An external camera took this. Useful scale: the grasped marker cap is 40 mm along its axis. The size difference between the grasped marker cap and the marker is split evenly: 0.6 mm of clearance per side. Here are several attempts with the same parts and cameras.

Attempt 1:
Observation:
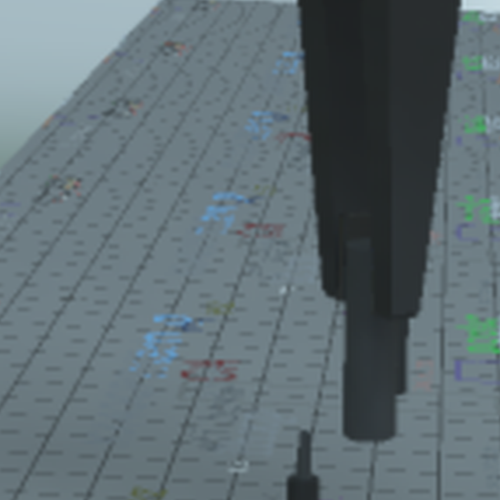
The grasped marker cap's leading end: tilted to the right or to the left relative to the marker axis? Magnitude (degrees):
Right, 1.3°

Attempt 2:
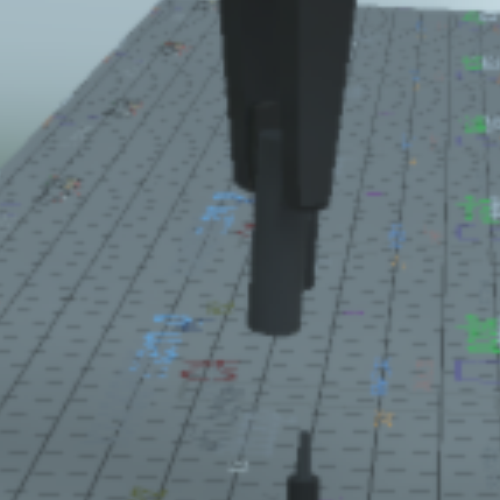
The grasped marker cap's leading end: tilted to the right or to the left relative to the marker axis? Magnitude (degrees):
Left, 1.9°

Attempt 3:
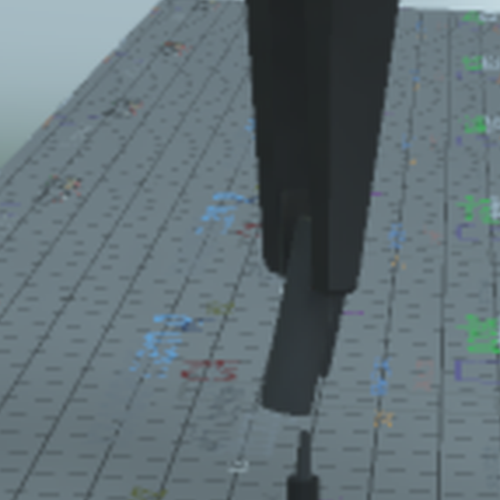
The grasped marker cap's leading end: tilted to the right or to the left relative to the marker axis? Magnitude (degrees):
Left, 9.6°

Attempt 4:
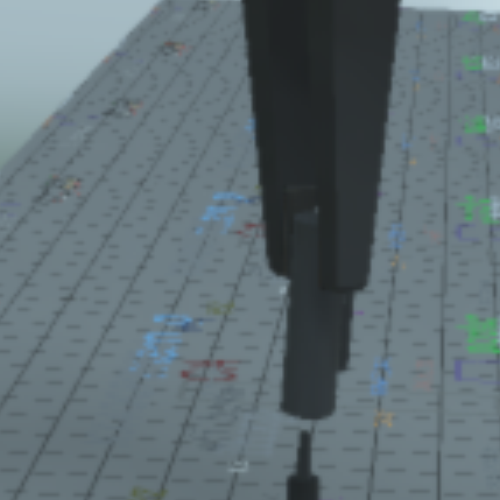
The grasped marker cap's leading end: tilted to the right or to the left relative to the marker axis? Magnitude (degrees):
Left, 2.1°

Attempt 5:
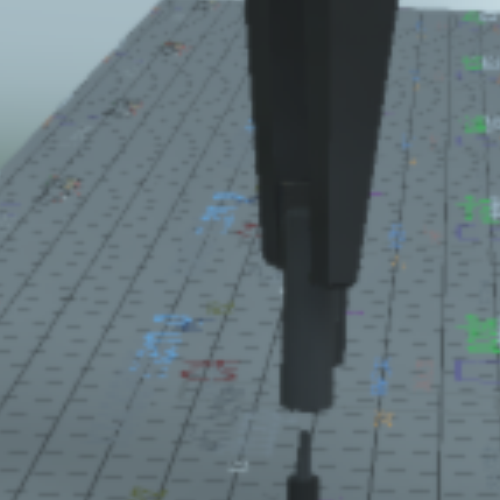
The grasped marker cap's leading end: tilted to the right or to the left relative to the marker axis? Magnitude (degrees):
0.0°

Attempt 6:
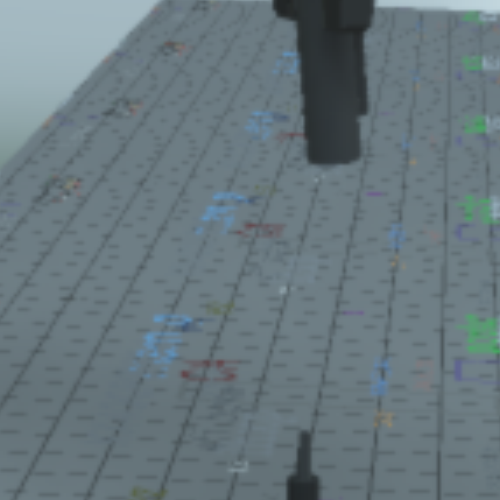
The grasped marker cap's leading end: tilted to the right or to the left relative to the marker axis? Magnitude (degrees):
Right, 6.7°

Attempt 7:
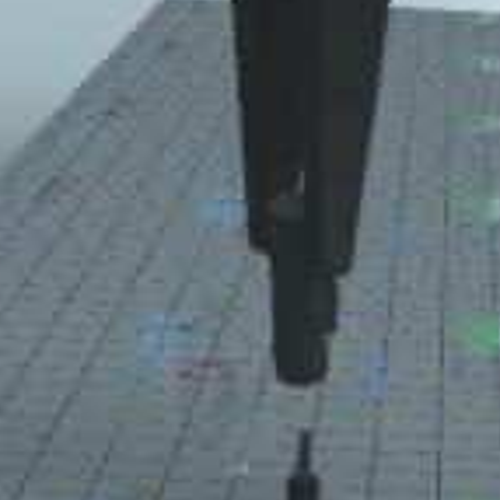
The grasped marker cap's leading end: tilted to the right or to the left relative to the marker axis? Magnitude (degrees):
Right, 3.3°

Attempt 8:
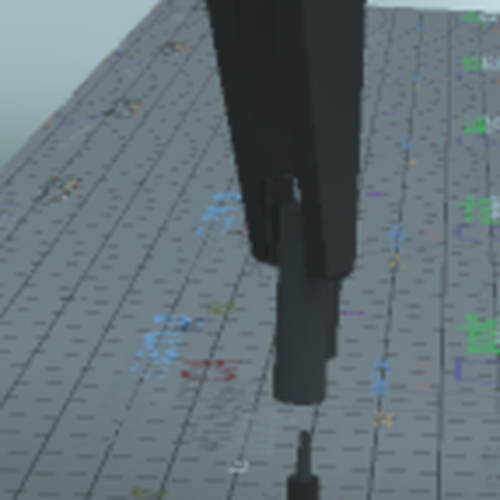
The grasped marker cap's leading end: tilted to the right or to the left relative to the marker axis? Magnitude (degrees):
Left, 0.5°
